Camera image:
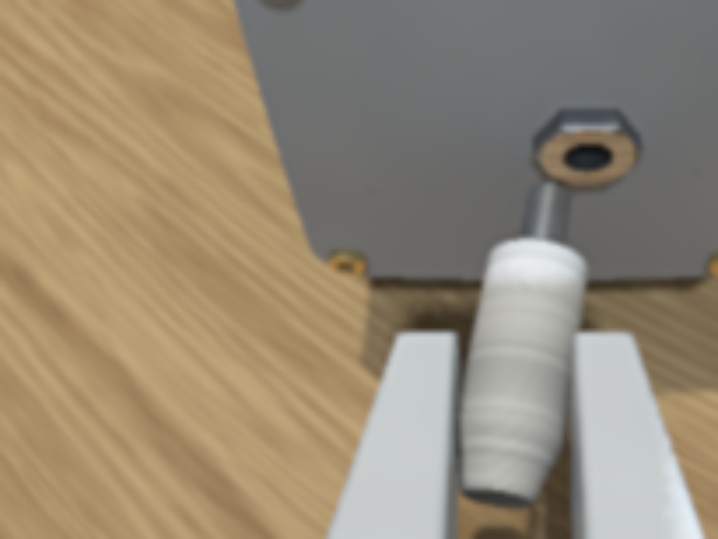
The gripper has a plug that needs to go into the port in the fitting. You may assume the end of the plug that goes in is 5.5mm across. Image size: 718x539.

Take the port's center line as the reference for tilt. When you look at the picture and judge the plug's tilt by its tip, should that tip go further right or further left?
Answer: The tip should go further left.

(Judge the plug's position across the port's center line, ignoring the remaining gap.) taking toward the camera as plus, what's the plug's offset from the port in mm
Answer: -6 mm

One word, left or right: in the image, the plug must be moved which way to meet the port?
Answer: right
